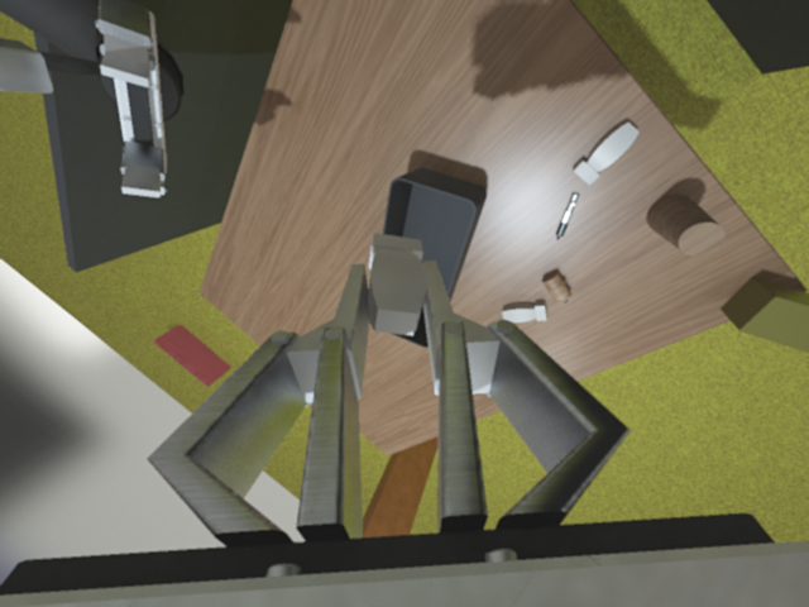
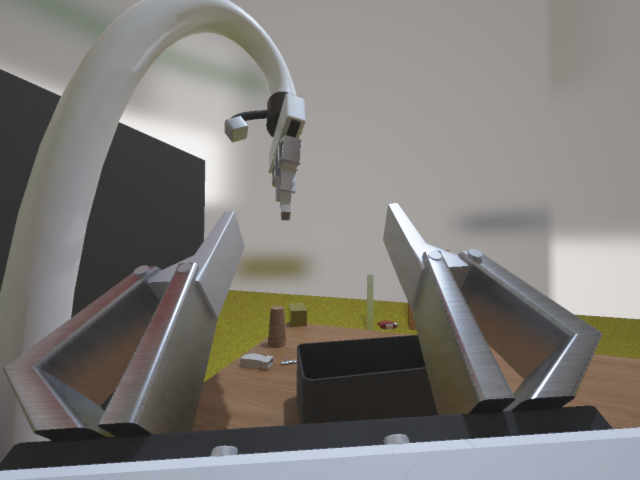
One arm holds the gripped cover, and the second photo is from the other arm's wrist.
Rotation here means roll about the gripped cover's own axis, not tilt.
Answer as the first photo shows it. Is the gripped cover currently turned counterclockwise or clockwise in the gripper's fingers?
Clockwise
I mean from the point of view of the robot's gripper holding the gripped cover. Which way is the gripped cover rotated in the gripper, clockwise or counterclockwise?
Clockwise
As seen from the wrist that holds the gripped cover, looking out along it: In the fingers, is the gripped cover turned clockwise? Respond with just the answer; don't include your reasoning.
Yes
